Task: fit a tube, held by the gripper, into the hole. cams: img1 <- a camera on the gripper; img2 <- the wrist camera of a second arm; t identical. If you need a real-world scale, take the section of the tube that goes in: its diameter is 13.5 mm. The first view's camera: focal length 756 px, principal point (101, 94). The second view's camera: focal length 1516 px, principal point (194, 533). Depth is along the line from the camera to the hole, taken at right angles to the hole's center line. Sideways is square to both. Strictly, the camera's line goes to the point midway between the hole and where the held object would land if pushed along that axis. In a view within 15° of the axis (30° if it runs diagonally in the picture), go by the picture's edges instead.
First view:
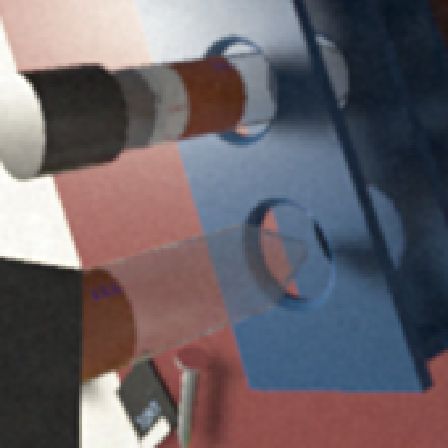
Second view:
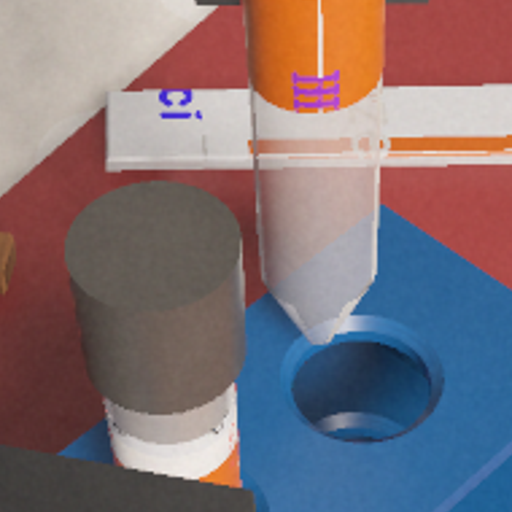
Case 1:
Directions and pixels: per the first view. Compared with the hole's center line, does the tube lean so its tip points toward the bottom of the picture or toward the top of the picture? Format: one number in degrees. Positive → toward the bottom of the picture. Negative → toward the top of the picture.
1
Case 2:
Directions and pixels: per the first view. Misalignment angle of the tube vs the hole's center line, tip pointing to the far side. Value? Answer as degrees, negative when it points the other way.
1
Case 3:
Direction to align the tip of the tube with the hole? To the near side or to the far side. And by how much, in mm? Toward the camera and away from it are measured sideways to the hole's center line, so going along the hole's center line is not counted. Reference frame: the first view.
far side, 7 mm
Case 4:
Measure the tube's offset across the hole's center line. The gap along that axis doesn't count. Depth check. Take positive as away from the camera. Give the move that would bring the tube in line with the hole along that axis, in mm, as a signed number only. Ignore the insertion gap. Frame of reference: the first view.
+7
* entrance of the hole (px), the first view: (286, 254)
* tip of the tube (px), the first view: (300, 249)
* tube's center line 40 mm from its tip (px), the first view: (110, 315)
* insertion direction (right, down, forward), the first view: [0.80, -0.12, 0.59]
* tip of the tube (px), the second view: (319, 334)
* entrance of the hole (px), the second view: (361, 377)
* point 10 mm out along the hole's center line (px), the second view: (364, 323)
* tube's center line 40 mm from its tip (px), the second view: (315, 75)
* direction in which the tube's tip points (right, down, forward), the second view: [0.08, 0.55, 0.83]
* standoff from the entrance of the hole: 3 mm
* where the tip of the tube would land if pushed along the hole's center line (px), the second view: (318, 352)
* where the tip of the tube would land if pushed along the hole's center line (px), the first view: (313, 245)
